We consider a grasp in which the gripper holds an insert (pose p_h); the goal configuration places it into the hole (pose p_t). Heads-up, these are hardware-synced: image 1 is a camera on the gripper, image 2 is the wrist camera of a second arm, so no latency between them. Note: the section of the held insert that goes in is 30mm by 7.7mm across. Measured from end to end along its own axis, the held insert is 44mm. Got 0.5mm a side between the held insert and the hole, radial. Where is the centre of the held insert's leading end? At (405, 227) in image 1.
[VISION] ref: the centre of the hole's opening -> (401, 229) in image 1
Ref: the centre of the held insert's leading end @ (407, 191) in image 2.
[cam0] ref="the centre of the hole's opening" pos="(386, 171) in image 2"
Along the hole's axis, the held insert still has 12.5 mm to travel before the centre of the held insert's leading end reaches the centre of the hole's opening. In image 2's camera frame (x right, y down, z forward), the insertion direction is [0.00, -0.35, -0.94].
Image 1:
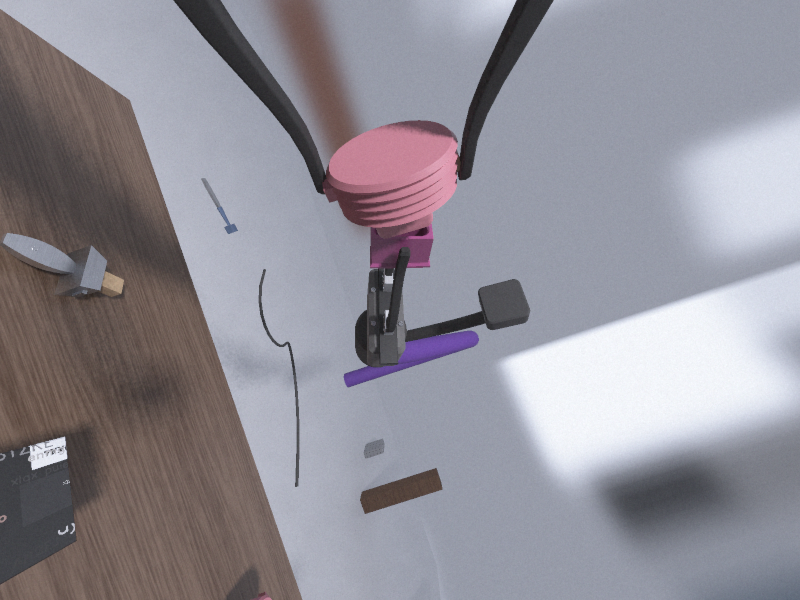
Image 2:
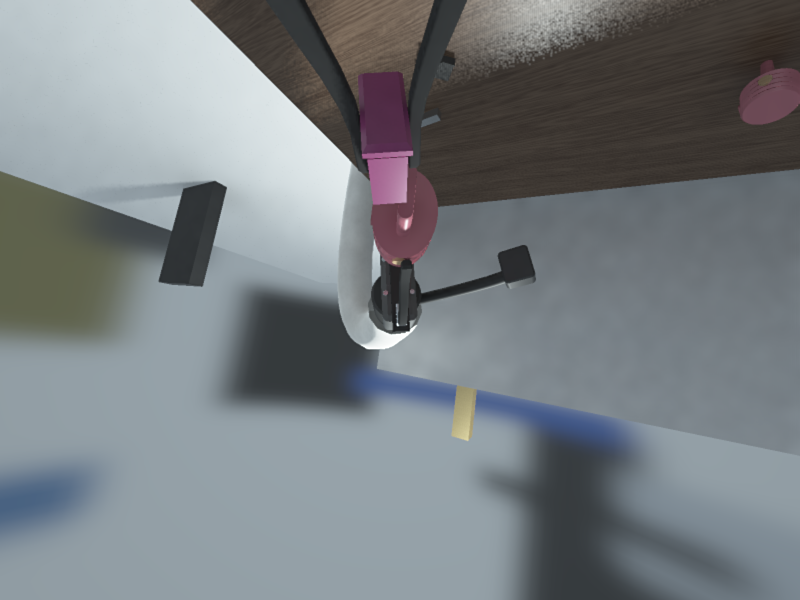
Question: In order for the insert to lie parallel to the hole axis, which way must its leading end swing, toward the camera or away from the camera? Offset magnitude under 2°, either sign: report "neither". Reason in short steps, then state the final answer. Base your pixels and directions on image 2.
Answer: Leading end at (407, 191)
30 mm back along its center line: (404, 217)
If it were straight, that would be at (406, 226)
The difference has a component of 8.8 px away from the camera
At about 1.42 px/mm, that's 8.8 / 1.42 = 6.2 mm
Its rear end leans asin(6.2 / 30) = 12° that way, so its leading end points toward the camera
=> away
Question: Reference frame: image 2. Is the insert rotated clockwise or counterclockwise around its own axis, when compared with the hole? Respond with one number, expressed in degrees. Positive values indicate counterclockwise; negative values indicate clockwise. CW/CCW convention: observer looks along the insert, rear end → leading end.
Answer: 11
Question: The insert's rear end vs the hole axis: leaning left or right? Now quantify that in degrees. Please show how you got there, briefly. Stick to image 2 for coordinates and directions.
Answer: Leading end at (407, 191)
30 mm back along its center line: (404, 217)
If it were straight, that would be at (406, 226)
The difference has a component of 1.8 px left
At about 1.69 px/mm, that's 1.8 / 1.69 = 1.1 mm
Its rear end leans asin(1.1 / 30) = 2° that way, so its leading end points right
=> 2° left
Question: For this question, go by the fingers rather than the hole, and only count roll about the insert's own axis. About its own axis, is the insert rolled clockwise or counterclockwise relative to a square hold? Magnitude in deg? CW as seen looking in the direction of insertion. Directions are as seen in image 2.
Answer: 9° counterclockwise
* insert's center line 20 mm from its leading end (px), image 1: (399, 198)
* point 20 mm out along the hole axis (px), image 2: (388, 201)
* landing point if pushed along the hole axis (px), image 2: (408, 171)
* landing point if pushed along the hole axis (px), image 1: (404, 242)
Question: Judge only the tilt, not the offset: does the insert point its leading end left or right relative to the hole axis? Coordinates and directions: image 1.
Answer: right
